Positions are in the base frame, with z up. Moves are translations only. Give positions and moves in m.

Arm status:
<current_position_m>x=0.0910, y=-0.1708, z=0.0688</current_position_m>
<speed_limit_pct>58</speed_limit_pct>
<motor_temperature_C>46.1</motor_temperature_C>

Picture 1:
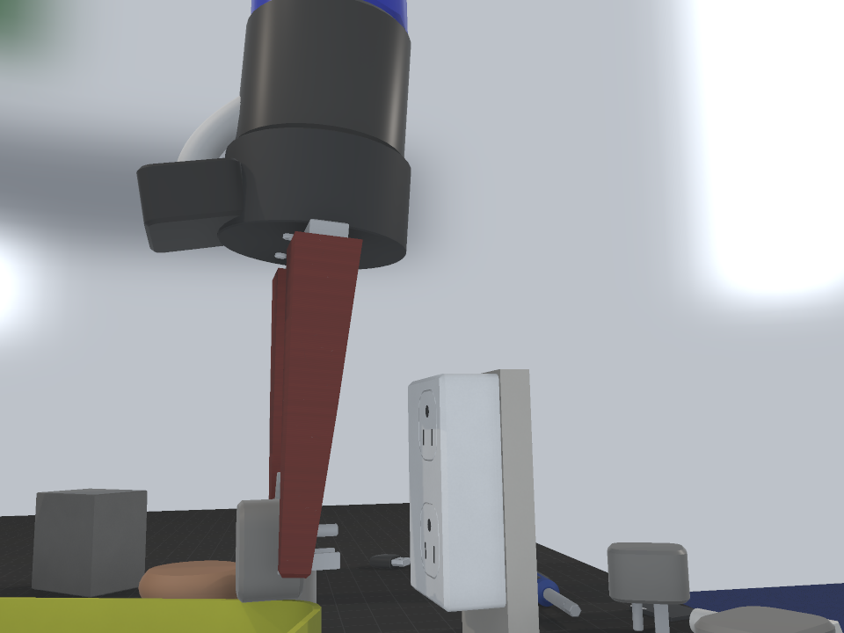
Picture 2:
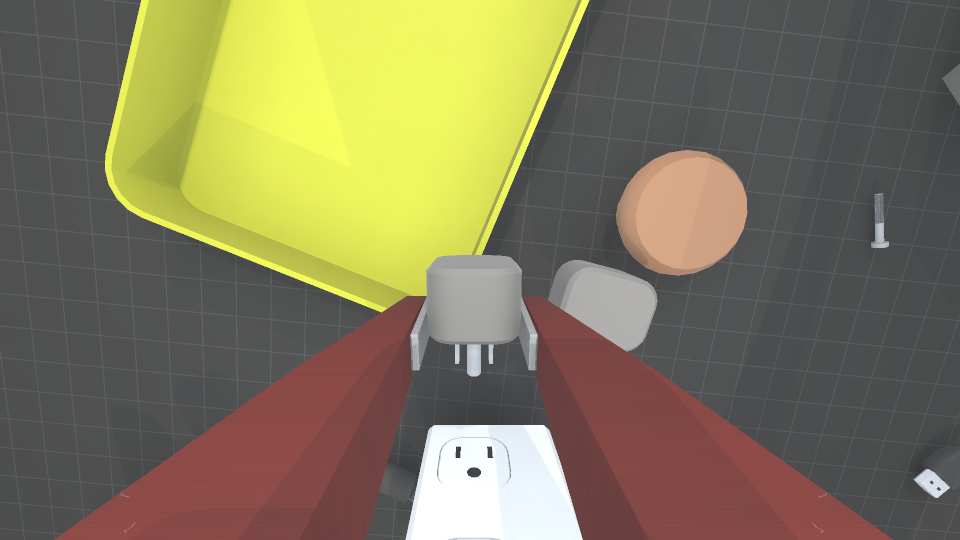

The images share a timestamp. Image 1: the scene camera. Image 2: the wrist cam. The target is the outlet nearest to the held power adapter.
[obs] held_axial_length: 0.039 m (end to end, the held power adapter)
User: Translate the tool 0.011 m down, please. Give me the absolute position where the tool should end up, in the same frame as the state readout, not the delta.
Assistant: x=0.0910, y=-0.1708, z=0.0578

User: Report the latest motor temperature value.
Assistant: 46.1 C
